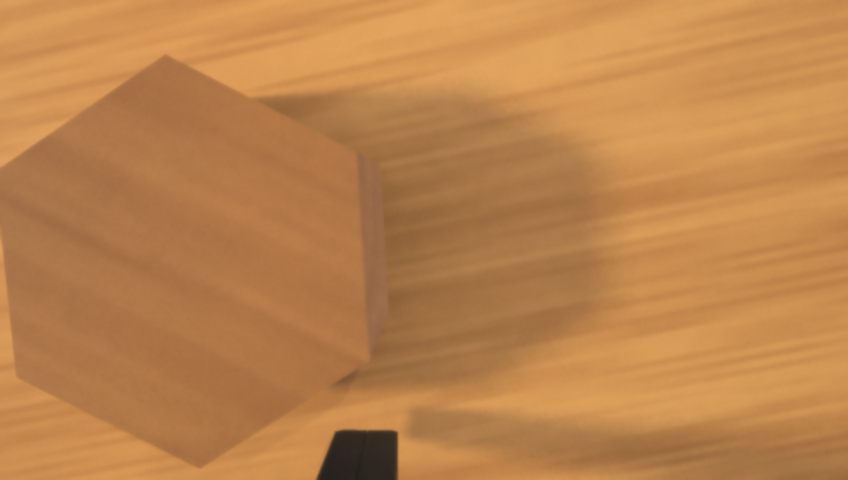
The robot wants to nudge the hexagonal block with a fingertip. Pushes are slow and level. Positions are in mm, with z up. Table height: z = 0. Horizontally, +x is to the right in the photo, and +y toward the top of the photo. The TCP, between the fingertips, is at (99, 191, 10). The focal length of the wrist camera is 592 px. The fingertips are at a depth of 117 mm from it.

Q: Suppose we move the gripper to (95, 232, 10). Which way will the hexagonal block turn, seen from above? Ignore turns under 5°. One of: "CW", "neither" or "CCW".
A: CCW

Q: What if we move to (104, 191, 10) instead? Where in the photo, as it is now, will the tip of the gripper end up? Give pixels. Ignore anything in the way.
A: (393, 442)
